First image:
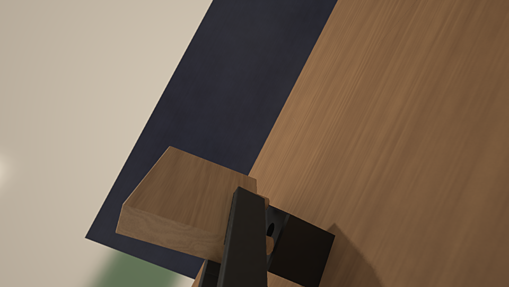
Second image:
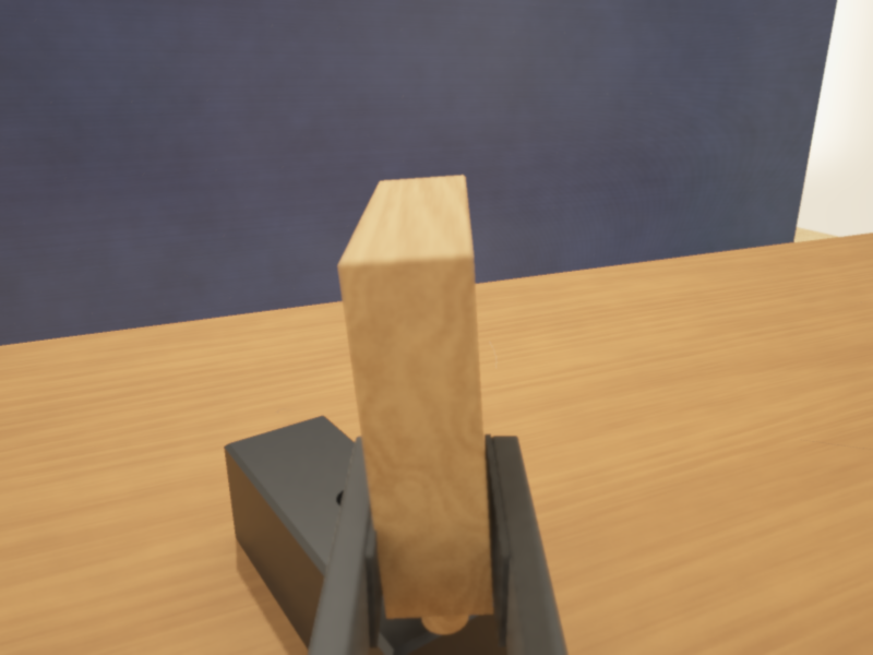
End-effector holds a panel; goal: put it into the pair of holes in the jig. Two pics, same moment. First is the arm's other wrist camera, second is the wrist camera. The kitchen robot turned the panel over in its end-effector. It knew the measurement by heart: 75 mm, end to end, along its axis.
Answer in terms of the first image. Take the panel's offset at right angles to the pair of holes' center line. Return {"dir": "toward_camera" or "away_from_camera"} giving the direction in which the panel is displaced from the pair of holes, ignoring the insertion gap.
{"dir": "toward_camera"}
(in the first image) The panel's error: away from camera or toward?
Toward the camera.
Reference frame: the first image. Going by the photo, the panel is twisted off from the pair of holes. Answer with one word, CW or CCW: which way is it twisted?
CW
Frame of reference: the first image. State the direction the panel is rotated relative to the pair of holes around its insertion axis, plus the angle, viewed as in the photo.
clockwise, 36°
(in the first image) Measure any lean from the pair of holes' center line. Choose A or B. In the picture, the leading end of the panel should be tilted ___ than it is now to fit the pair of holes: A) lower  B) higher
A
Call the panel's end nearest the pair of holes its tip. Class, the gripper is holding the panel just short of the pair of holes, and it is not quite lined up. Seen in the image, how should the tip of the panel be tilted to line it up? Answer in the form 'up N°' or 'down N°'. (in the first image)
down 5°
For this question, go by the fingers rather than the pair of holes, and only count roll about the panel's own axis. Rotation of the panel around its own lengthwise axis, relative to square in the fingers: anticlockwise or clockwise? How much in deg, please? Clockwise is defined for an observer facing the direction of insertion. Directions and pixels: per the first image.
Clockwise, 1°
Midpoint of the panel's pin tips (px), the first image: (268, 223)
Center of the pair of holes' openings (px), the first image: (262, 224)
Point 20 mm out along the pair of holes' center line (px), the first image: (237, 212)
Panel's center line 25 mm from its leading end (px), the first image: (231, 210)
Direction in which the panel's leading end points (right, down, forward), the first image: [0.91, 0.38, 0.19]
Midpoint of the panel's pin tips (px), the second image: (445, 555)
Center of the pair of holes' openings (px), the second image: (389, 532)
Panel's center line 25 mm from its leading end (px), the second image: (437, 457)
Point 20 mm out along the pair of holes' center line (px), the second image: (386, 456)
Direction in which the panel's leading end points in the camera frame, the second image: [0.07, 0.92, 0.39]
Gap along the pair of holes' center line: 3.3 mm
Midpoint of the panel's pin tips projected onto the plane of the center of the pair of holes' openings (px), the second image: (445, 568)
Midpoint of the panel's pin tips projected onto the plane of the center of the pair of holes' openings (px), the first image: (273, 225)
